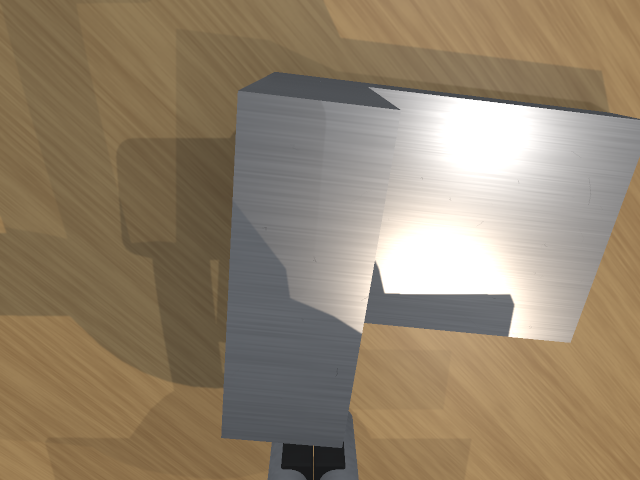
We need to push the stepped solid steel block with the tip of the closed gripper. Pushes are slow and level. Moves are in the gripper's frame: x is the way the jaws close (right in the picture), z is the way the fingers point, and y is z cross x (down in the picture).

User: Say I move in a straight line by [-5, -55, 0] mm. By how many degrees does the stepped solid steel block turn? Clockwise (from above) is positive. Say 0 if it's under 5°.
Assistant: 22
